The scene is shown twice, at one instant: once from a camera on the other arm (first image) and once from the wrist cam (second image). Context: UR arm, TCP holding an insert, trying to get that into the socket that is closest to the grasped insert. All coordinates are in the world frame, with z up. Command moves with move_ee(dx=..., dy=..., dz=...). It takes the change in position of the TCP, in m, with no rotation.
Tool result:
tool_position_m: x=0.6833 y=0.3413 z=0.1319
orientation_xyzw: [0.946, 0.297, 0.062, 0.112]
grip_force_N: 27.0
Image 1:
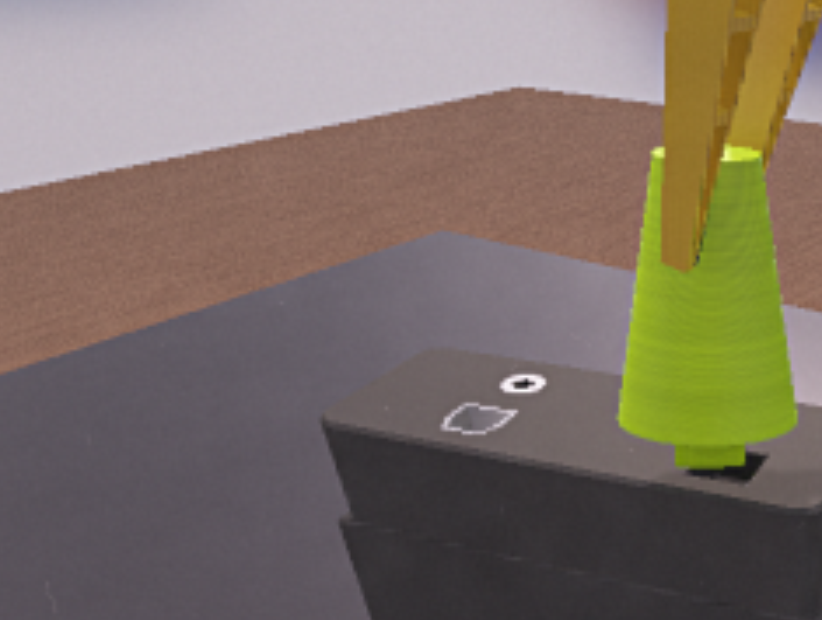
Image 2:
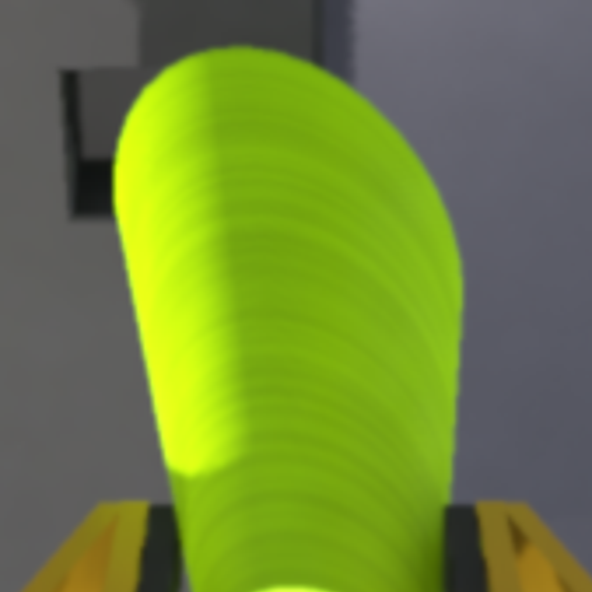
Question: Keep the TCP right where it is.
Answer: move_ee(dx=0.0000, dy=0.0000, dz=0.0000)

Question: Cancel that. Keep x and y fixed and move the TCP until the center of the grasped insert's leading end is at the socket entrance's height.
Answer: move_ee(dx=0.0000, dy=0.0000, dz=-0.0098)
